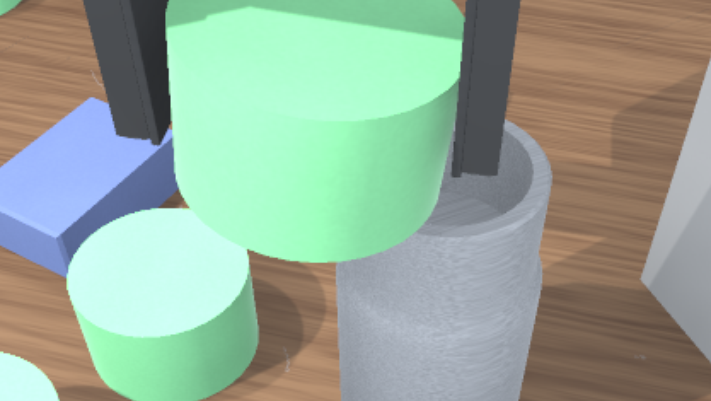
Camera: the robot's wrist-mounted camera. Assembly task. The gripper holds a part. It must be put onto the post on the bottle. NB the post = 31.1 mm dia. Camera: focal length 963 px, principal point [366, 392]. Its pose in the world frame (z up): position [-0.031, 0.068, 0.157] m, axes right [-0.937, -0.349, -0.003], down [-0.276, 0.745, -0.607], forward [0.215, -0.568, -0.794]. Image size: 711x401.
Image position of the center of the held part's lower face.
[309, 168]
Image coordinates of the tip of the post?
[446, 167]
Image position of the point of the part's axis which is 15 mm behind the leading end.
[316, 72]
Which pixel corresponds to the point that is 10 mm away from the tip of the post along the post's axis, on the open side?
[451, 110]
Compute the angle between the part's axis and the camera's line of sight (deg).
50 deg
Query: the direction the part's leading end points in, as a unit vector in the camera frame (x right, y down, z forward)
[-0.11, 0.60, 0.80]
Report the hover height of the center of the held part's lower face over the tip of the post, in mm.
8.9 mm
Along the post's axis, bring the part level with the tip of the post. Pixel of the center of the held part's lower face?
[312, 218]
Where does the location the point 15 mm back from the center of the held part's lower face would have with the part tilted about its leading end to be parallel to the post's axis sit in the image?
[303, 70]
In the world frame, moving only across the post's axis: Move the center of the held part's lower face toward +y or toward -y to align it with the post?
-y
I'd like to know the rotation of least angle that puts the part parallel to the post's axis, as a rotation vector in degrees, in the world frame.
[-2, 6, 0]
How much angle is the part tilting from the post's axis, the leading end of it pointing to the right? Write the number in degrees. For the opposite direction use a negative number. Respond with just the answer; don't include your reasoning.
-6
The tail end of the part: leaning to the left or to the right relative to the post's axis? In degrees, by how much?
Right, 6 deg
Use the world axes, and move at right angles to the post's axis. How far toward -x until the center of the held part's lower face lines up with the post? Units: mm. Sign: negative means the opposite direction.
14.5
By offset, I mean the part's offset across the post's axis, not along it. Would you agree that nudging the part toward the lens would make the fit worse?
Yes
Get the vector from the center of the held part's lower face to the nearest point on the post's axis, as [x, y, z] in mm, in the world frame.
[-14.5, -17.1, 0.0]
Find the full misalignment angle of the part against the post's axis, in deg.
6 deg
